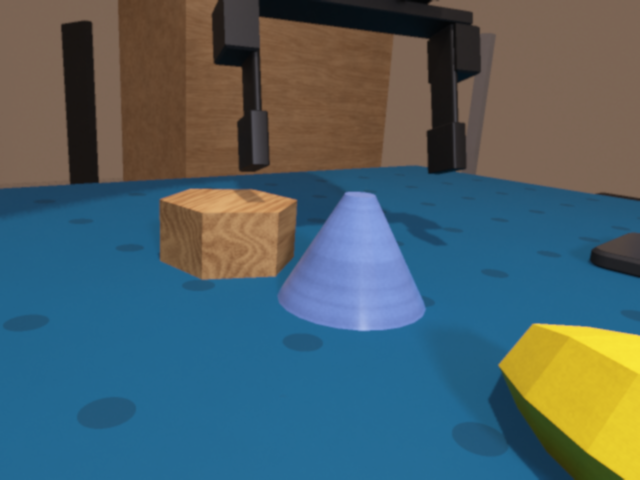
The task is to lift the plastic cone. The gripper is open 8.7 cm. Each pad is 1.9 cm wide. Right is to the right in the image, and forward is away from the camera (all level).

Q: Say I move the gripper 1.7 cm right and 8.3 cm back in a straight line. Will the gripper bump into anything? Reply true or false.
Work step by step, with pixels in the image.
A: Path of the gripper's tip: (357, 170) to (436, 210)
Height above the table: 3.9 cm to 3.9 cm
Nothing is in the way.
Answer: false
